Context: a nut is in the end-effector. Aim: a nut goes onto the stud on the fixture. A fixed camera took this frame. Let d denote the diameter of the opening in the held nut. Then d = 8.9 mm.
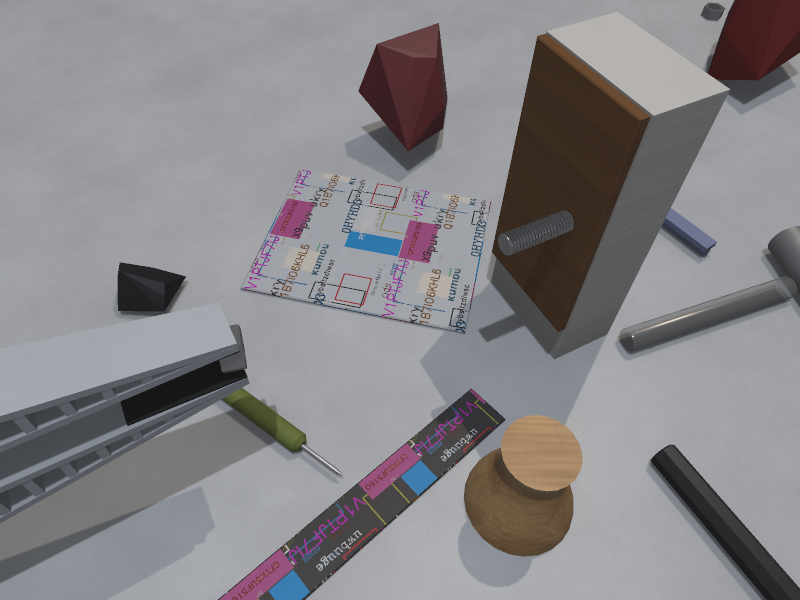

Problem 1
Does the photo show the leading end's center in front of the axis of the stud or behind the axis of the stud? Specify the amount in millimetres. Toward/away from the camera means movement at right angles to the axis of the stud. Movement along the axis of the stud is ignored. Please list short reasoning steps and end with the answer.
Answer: Leading end at (243, 346), stud at (504, 245)
Gap along the axis ≈ 91.1 mm
Pushed straight on, it lands at (499, 246)
Its miss has a component of 4.9 px away from the viewer
Scale that way ≈ 1.43 px/mm
Offset = 4.9 / 1.43 = 3.4 mm
Answer: behind, 3.4 mm

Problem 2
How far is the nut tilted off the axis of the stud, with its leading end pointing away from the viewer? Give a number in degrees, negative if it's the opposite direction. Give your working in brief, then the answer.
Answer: If it were straight, the nut would be seen about 87° from end-on
It's seen about 93° from end-on
Its rear end leans 93 - 87 = 6° away from the viewer, so its leading end points toward the viewer
Answer: -6

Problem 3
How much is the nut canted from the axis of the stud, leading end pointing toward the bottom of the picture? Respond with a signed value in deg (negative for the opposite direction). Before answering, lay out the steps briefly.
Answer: Leading end at (243, 346)
10 mm back along its center line: (208, 352)
If it were straight, that would be at (210, 359)
The difference has a component of 6.7 px toward the top of the picture
At about 3.42 px/mm, that's 6.7 / 3.42 = 2.0 mm
Its rear end leans asin(2.0 / 10) = 12° that way, so its leading end points toward the bottom of the picture
Answer: 12
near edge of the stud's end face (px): (509, 243)
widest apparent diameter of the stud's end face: 23 px
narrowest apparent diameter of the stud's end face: 11 px
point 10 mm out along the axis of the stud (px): (479, 255)
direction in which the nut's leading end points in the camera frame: [0.97, -0.17, 0.20]
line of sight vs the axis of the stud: 61°
